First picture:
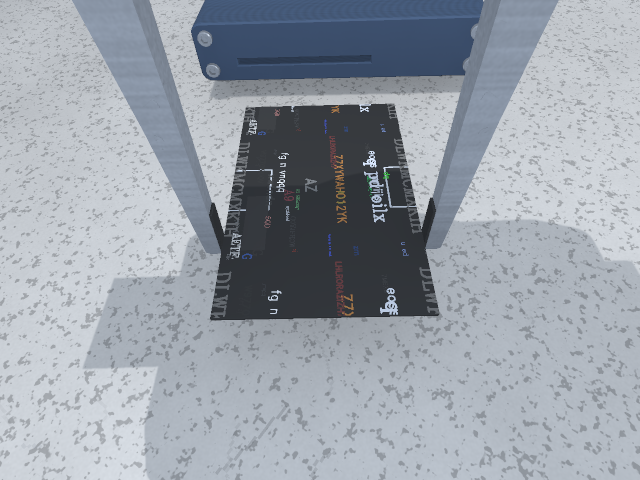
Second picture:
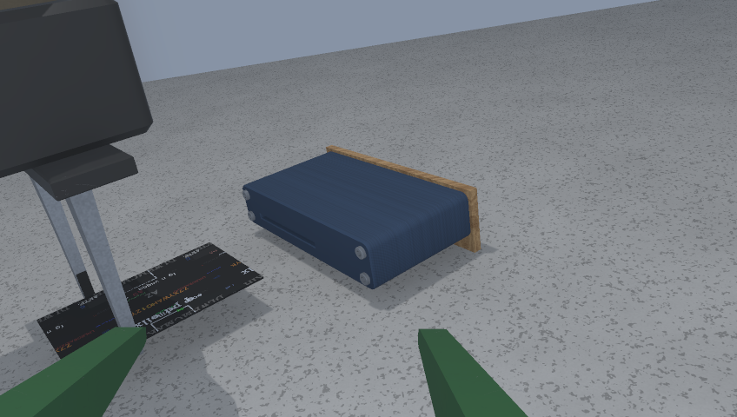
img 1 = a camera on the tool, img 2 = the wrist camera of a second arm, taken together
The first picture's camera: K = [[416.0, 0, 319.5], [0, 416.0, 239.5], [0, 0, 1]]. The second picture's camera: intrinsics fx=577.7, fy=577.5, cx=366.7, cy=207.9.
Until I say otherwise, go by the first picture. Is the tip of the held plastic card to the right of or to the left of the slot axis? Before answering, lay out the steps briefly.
Tip at (319, 106), slot at (303, 60)
Gap along the axis ≈ 33.9 mm
Pushed straight in, it lands at (322, 58)
Its miss has a component of 18.3 px to the right
Scale that way ≈ 2.4 px/mm
Offset = 18.3 / 2.4 = 7.6 mm
Answer: right
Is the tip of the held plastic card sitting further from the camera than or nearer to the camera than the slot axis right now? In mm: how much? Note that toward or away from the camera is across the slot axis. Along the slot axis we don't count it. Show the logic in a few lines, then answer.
The first picture: tip at (319, 106), slot at (303, 60)
The second picture: tip at (235, 258), slot at (285, 229)
Let g be the gap along the axis, d the offset away from the first picture's camera, and s the offset to the right in the first picture
s ≈ 7.6 mm
In the first picture it looks 14.3 mm out along the axis: 0.48 g + 0.88 d - 0.04 s = 14.3
In the second picture it looks 28.3 mm out along the axis: 0.92 g + 0.22 d - 0.32 s = 28.3
Solving: g = 33.9 mm, d = -1.9 mm
Answer: 1.9 mm nearer
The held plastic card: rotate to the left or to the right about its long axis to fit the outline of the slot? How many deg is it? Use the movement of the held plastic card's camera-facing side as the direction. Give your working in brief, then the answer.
Across its tip, its midline runs from (249, 107) to (390, 104)
Matched to the slot, that would run from (250, 109) to (390, 103)
So it's rolled about 1° to the right
Answer: 1° left
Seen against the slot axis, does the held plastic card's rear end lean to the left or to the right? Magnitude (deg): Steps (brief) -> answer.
Tip at (319, 106)
50 mm back along its center line: (322, 206)
If it were straight, that would be at (315, 206)
The difference has a component of 6.9 px to the right
At about 3.45 px/mm, that's 6.9 / 3.45 = 2.0 mm
Its rear end leans asin(2.0 / 50) = 2° that way, so its tip points to the left
Answer: 2° right
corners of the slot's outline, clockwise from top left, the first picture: (237, 59), (370, 56), (370, 62), (238, 65)
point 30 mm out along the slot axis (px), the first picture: (299, 102)
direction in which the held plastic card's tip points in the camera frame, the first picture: [-0.01, -0.78, 0.62]
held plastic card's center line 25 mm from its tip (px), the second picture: (188, 281)
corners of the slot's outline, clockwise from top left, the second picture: (260, 213), (314, 242), (314, 247), (261, 218)
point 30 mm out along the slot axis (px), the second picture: (235, 252)
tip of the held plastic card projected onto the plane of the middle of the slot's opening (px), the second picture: (293, 232)
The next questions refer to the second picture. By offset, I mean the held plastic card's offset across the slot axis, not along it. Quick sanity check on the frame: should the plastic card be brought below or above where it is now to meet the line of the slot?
Above
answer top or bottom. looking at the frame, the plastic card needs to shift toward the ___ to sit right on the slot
top
